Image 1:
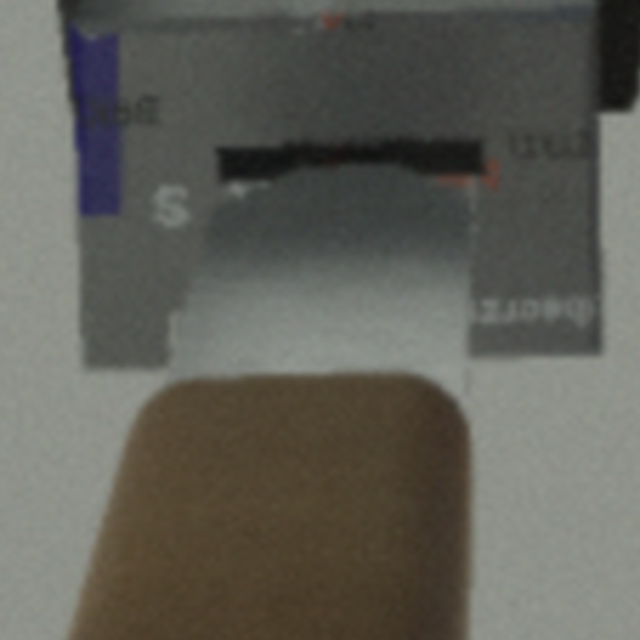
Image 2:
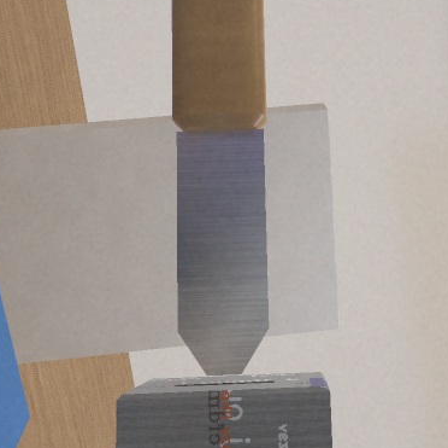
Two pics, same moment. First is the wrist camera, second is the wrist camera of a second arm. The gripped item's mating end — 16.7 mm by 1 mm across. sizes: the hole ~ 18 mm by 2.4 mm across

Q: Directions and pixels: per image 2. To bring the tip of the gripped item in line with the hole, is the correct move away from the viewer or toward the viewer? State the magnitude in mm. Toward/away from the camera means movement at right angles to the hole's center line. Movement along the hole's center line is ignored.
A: 0.0 mm
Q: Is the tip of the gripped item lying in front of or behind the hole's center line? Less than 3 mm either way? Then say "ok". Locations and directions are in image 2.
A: ok
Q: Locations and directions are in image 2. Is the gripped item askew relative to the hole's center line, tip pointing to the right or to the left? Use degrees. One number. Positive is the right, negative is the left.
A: 0
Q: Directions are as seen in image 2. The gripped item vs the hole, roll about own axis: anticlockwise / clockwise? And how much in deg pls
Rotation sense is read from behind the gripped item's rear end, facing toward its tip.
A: 0°
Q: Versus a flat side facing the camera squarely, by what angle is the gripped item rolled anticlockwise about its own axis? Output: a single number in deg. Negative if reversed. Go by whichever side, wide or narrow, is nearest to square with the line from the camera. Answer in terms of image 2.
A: -6
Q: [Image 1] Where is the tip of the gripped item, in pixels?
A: [350, 169]
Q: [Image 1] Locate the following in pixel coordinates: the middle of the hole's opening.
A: [351, 161]
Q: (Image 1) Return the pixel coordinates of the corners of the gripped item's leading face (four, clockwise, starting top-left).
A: [303, 166], [396, 163], [396, 171], [303, 174]
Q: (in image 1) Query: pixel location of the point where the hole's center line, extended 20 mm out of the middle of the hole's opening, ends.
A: [333, 271]
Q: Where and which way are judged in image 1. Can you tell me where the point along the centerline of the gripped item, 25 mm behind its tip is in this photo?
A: [326, 313]
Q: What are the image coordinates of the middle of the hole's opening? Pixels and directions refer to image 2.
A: [224, 383]
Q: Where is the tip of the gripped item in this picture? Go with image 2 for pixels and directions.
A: [224, 375]
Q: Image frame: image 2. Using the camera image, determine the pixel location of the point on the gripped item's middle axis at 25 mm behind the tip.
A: [222, 237]
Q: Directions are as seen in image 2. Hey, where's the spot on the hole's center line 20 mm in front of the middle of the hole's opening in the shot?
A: [222, 272]
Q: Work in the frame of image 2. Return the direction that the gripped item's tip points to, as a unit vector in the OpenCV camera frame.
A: [0.04, 0.99, -0.16]
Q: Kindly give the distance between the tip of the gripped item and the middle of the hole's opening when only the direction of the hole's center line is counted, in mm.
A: 1.5
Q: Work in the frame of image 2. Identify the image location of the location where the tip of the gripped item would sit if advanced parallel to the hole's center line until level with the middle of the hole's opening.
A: [224, 383]
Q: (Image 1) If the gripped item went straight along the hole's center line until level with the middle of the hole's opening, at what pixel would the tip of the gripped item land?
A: [351, 161]
